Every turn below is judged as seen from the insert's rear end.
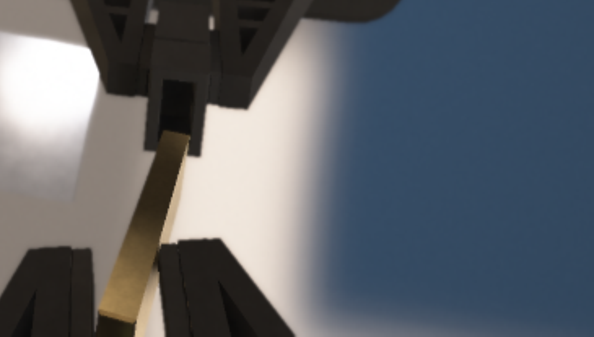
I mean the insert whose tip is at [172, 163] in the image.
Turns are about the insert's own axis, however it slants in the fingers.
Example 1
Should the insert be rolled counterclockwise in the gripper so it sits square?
Yes
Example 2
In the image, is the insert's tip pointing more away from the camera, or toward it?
Away
